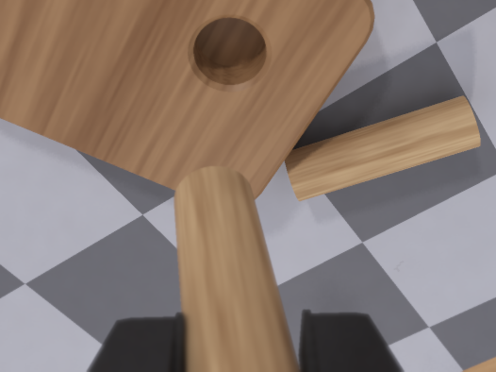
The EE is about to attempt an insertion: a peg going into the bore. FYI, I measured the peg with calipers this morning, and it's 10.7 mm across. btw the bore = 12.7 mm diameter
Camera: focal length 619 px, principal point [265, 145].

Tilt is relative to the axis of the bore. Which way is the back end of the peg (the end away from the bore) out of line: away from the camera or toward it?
Toward it
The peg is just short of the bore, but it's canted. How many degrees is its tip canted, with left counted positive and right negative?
+7.2°
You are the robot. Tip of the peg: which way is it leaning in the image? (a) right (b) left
b
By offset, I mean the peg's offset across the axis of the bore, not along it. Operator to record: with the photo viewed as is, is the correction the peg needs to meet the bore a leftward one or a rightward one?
Rightward
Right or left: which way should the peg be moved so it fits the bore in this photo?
right
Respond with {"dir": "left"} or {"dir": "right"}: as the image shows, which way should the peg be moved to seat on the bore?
{"dir": "right"}
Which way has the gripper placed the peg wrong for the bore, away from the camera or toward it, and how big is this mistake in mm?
Away from the camera, 7.2 mm.
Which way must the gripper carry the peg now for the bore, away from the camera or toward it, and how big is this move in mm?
Toward the camera, 7.2 mm.
